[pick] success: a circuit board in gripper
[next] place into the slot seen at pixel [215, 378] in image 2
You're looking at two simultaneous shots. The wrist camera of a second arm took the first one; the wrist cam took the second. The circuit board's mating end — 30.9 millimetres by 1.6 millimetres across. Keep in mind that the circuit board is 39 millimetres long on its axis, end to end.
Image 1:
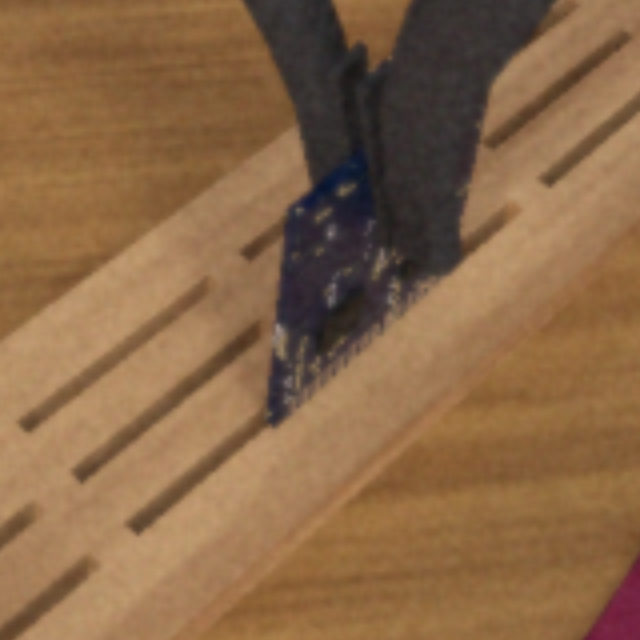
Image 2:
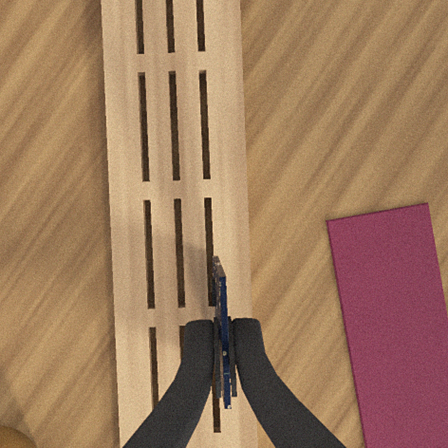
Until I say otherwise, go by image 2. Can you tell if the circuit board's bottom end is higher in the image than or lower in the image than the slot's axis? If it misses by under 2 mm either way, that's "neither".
Higher
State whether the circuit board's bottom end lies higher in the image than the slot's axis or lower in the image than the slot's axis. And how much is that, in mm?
20 mm higher
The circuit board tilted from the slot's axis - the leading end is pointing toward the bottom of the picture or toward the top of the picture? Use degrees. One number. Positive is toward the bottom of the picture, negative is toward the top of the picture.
-3
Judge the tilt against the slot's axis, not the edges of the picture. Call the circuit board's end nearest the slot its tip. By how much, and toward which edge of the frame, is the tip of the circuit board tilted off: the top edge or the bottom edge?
3° toward the top edge
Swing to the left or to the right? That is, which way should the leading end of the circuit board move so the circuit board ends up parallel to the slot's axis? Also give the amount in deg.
2° right
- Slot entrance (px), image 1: x=231, y=445
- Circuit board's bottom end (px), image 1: x=360, y=345
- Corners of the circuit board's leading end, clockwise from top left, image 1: x=264, y=421, x=440, y=265, x=450, y=273, x=274, y=430
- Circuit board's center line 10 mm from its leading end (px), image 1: x=368, y=295
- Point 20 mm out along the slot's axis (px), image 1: x=241, y=335
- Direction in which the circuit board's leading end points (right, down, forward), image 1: [0.05, 0.70, 0.71]
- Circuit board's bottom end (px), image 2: x=217, y=309
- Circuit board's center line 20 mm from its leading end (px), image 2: x=221, y=324
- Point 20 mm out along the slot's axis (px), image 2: x=215, y=397
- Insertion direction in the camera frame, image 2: [-0.02, -0.01, 1.00]
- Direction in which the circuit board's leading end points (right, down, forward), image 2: [-0.06, -0.07, 1.00]
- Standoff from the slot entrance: 2 mm
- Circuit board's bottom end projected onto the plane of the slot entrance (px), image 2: x=217, y=308
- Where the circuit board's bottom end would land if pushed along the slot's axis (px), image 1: x=359, y=353
